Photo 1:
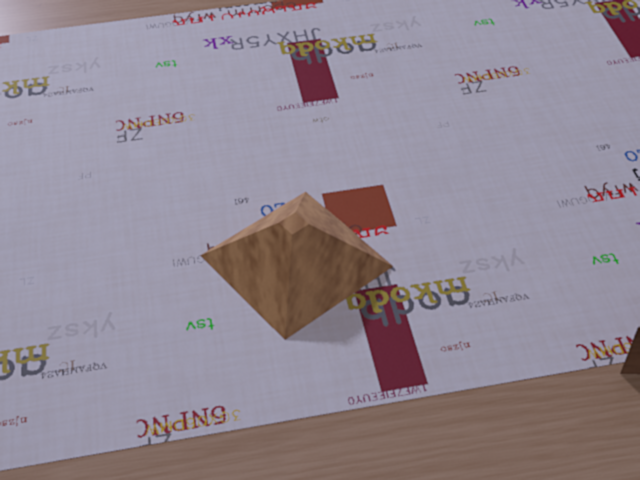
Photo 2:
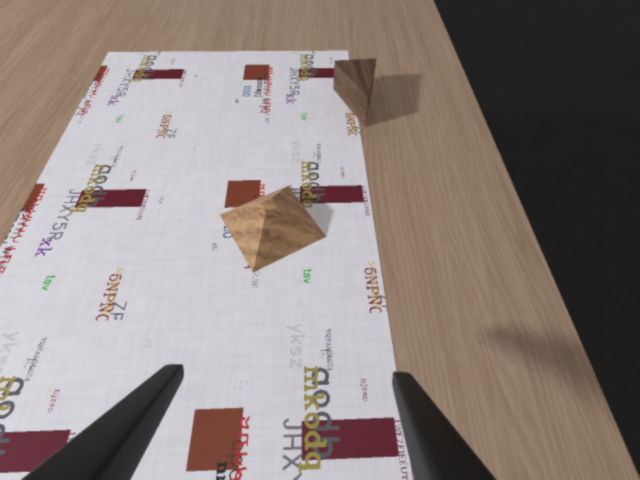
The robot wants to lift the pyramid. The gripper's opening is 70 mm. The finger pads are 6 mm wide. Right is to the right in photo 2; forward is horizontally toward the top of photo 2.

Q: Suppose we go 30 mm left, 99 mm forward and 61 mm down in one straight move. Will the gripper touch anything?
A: No.
